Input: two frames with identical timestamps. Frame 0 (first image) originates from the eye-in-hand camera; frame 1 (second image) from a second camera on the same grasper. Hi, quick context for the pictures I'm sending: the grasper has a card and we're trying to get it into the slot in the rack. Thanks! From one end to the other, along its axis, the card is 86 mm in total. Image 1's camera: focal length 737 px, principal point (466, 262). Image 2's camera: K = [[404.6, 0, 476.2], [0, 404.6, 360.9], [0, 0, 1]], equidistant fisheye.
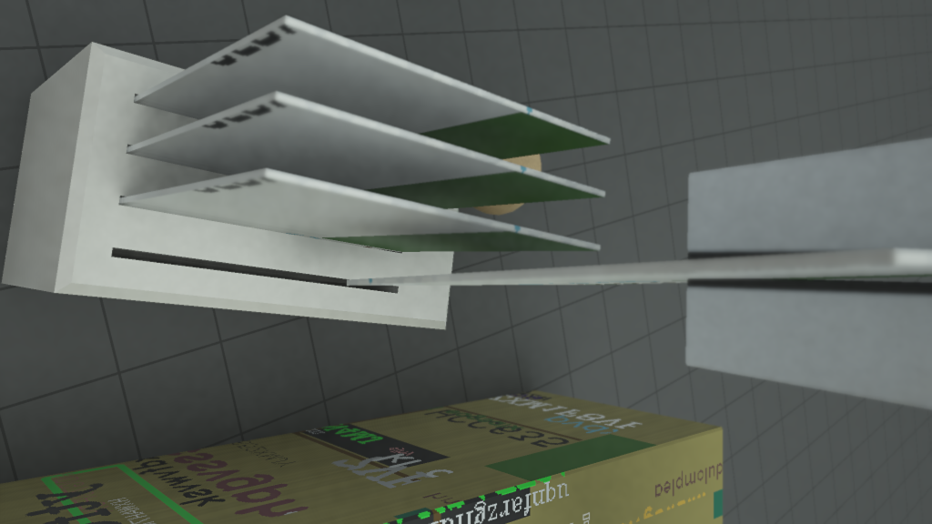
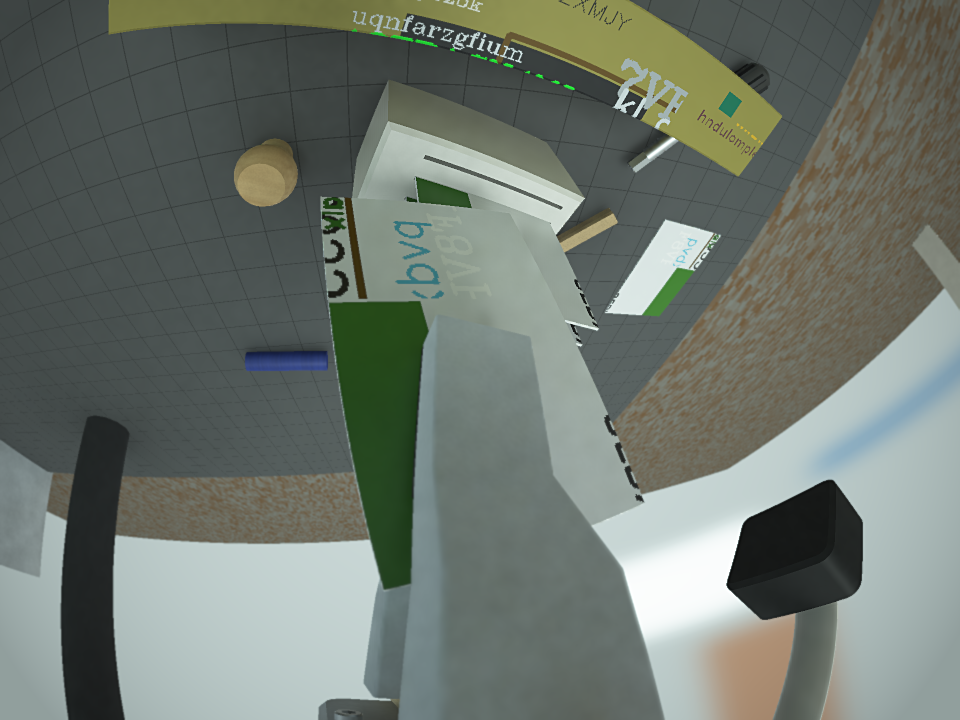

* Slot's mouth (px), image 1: (274, 273)
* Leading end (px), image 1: (487, 282)
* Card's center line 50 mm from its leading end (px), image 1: (714, 274)
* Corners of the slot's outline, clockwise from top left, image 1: (118, 248), (395, 285), (394, 293), (116, 257)
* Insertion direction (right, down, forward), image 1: [-0.65, -0.01, 0.76]
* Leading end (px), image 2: (422, 203)
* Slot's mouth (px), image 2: (499, 182)
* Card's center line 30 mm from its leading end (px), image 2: (450, 287)
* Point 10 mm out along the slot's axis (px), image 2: (506, 198)
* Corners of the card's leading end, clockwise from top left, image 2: (326, 196), (505, 212), (504, 214), (325, 199)
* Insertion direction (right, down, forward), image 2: [-0.17, -0.82, 0.54]
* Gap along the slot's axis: 25 mm
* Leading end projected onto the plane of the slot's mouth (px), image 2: (416, 161)
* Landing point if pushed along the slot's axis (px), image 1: (405, 278)
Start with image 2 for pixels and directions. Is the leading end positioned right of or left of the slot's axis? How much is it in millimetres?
Left, 24 mm
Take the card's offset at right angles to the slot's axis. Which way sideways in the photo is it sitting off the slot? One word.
left
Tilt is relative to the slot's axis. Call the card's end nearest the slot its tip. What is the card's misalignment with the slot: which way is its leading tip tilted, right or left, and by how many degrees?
Left, 6 degrees
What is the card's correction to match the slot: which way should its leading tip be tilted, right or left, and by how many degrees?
Right, 6 degrees
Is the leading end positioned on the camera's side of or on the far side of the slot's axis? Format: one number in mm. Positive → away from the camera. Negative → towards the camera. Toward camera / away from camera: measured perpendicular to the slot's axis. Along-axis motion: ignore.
-17
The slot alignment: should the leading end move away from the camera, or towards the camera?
Away
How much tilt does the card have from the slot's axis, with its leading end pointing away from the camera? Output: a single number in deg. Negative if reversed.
-7
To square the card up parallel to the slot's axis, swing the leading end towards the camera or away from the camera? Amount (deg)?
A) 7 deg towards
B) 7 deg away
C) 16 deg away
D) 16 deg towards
B
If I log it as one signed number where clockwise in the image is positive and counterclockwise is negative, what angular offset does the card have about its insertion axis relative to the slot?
-7°
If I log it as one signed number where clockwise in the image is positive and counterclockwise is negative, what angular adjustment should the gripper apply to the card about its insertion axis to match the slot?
7°
